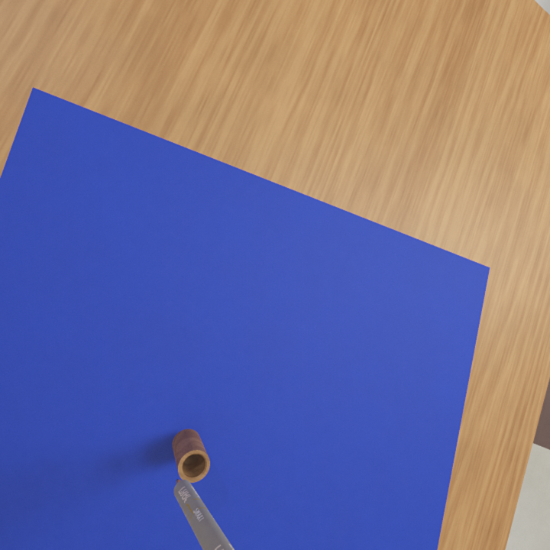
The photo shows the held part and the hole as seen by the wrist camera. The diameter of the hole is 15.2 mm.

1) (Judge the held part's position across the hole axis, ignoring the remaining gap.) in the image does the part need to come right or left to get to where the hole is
right
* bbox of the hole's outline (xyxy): [182, 454, 205, 478]
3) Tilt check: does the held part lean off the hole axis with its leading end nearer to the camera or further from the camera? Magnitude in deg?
further, 4 degrees
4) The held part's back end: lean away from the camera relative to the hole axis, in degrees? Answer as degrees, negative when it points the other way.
-4
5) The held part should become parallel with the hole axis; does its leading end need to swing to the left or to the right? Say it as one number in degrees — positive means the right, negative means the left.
7
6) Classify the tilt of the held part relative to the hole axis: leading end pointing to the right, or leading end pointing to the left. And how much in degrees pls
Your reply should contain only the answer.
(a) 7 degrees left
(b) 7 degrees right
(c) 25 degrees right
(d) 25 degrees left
a
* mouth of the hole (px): (194, 466)
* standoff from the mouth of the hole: 9.2 mm
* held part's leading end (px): (177, 480)
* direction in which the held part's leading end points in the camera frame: [-0.45, 0.12, 0.89]
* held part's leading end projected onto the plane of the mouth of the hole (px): (175, 473)
